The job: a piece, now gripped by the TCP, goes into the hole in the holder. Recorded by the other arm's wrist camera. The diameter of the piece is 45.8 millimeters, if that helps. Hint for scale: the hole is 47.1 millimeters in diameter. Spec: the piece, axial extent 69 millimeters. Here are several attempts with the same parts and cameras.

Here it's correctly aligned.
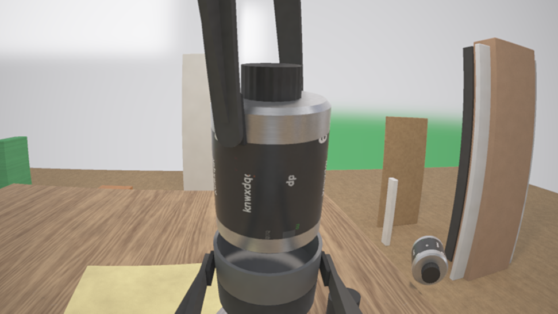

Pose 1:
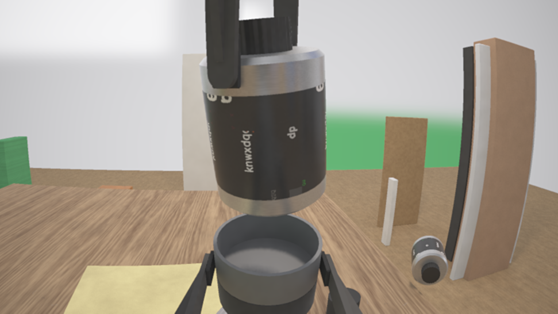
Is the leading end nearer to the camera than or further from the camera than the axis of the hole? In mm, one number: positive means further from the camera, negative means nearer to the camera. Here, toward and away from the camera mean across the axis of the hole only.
2.2

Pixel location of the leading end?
[272, 188]

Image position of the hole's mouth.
[267, 238]

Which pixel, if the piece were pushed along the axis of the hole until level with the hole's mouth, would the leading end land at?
[270, 236]

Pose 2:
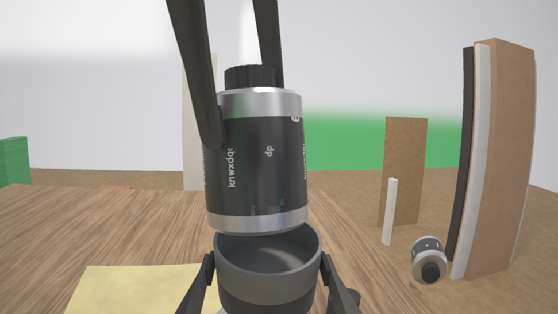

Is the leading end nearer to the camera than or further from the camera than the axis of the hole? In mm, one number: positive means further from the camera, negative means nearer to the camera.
2.2

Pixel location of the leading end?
[258, 222]

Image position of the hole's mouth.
[267, 238]

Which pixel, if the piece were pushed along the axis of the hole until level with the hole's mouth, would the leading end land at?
[258, 235]

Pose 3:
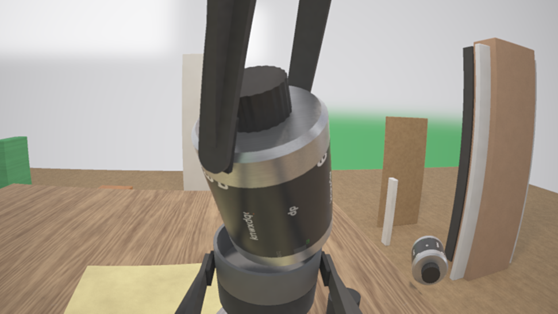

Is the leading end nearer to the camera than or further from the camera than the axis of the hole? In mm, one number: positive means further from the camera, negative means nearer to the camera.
-0.9

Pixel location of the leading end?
[280, 224]

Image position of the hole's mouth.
[267, 238]

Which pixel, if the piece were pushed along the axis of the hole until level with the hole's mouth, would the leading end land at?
[280, 240]
